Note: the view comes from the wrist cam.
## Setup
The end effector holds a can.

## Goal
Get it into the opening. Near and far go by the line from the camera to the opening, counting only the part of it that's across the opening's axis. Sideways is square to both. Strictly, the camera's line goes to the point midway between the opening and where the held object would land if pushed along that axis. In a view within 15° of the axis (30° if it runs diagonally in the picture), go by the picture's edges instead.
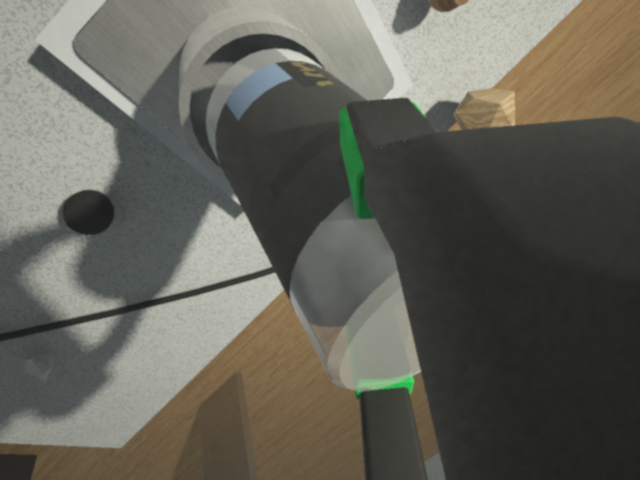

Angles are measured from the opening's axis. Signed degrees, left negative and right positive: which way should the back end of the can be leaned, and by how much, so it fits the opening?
-6°
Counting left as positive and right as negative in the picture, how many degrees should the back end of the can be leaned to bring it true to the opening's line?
6°
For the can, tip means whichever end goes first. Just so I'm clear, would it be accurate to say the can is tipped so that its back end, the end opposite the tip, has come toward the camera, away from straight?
No
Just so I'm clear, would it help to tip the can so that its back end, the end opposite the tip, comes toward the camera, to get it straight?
Yes
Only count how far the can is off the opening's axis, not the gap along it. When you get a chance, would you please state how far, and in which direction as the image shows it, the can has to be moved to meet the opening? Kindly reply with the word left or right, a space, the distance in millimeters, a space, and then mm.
left 2 mm
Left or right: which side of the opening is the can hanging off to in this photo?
right
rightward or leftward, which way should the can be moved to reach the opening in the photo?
leftward
